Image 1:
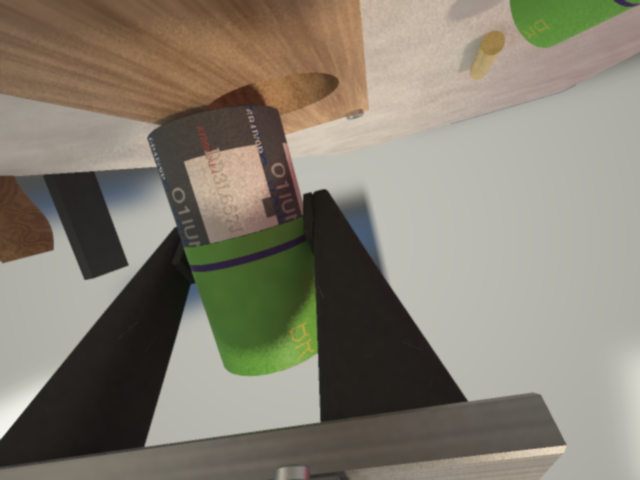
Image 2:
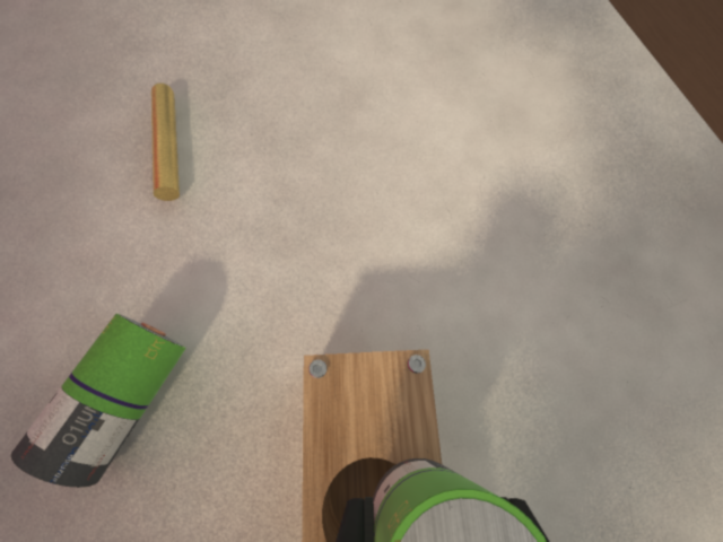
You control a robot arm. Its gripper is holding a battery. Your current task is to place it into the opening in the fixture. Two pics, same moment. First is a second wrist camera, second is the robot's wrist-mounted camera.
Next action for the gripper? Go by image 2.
Move the battery 15.9 mm left. Then guide it straight in.
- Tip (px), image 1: [216, 126]
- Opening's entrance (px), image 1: [272, 101]
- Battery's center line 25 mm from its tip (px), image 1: [244, 220]
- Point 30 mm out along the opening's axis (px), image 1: [304, 219]
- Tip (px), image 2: [421, 514]
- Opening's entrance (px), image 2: [372, 514]
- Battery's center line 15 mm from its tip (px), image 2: [429, 526]
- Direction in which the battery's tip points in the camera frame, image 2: [0.00, 0.37, 0.93]
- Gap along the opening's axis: 1.6 mm
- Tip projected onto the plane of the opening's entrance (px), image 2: [420, 513]
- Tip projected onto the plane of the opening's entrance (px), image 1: [214, 119]
